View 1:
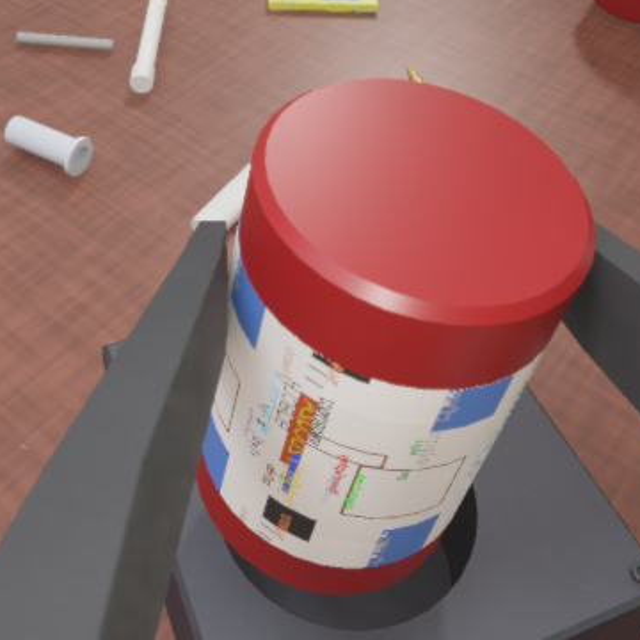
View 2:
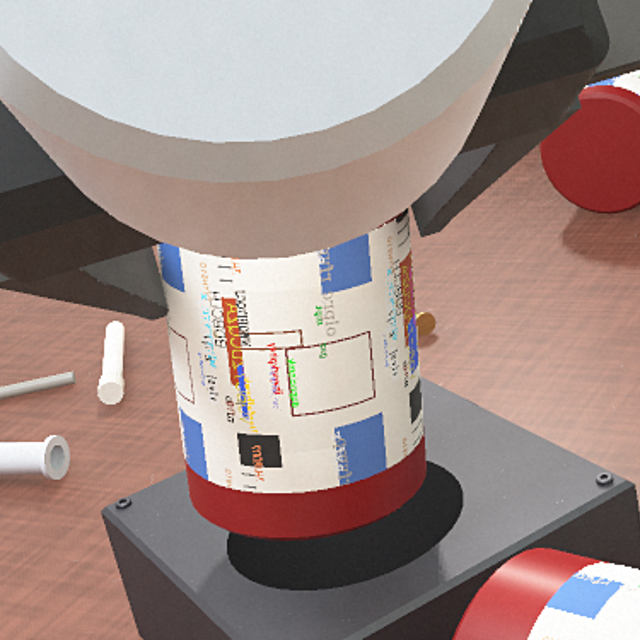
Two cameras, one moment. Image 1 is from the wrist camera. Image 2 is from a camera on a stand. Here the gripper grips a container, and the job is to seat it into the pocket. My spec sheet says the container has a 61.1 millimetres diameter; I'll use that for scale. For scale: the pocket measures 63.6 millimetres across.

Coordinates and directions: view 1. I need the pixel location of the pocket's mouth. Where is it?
(346, 494)
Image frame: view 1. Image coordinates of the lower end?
(322, 466)
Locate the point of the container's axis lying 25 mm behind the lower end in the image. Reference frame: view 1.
(344, 404)
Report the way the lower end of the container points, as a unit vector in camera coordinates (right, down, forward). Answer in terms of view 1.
[-0.16, 0.77, 0.62]
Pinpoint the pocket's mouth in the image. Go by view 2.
(345, 517)
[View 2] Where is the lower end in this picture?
(309, 483)
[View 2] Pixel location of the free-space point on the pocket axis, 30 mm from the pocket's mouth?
(321, 418)
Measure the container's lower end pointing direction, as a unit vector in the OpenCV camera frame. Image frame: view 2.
[0.05, 0.95, 0.31]
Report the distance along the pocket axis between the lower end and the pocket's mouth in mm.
12.9 mm
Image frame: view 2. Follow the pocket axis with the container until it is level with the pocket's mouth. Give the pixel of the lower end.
(320, 525)
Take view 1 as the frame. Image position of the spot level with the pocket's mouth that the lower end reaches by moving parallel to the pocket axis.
(318, 494)
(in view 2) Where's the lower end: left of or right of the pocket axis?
Left
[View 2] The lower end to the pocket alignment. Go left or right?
Right
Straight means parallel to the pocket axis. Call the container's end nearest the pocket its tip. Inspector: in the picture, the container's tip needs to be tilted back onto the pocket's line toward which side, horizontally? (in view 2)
Right
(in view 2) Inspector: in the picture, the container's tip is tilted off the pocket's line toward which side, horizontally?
Left
